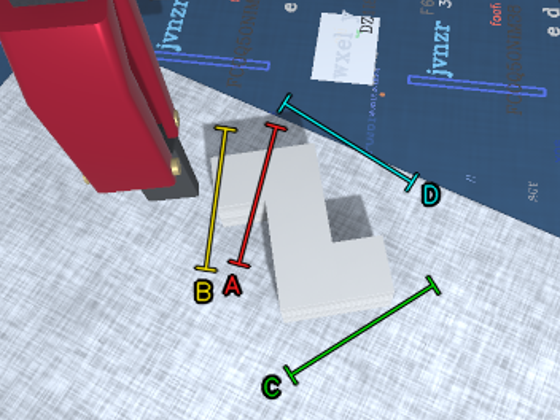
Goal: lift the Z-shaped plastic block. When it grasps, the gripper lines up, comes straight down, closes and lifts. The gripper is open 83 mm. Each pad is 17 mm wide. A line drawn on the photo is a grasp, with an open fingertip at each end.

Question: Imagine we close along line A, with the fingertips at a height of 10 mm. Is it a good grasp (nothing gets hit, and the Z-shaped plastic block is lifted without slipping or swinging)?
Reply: Yes
